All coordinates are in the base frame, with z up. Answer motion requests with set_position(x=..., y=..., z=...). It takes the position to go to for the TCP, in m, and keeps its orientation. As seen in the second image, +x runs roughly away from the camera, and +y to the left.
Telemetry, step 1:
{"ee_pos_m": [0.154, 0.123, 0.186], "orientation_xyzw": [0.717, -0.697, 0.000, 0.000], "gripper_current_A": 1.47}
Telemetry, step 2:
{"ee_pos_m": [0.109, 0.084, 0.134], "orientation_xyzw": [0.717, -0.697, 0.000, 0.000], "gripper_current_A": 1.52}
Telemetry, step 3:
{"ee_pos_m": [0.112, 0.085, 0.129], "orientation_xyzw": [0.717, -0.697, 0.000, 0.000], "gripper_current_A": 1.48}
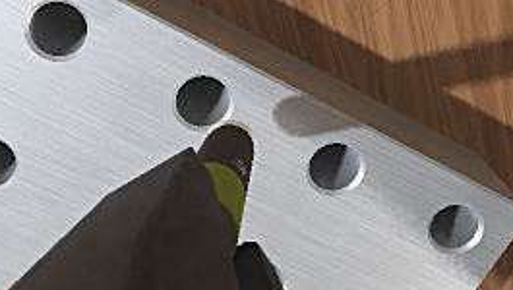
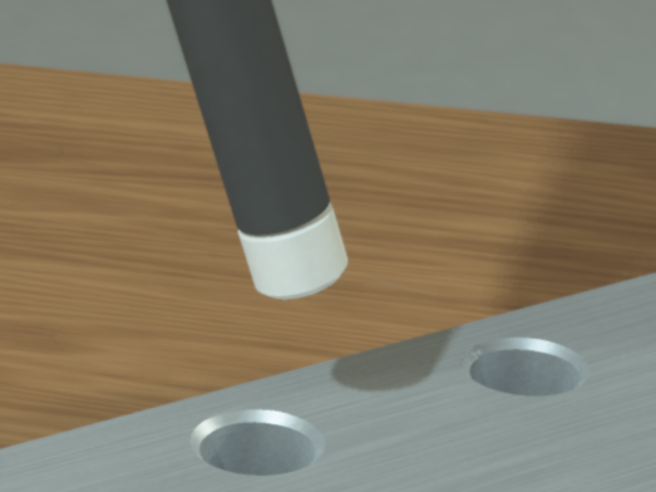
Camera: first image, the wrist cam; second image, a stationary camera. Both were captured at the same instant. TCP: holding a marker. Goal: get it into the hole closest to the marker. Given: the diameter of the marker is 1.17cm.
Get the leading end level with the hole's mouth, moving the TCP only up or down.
set_position(x=0.112, y=0.085, z=0.109)
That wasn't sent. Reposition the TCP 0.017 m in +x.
set_position(x=0.129, y=0.085, z=0.129)
